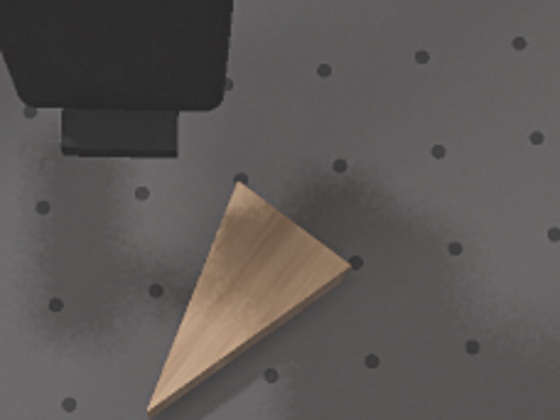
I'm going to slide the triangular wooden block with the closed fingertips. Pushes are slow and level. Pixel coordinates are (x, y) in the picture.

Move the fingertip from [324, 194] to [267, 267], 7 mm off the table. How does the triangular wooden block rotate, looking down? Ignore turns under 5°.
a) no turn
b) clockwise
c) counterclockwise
a
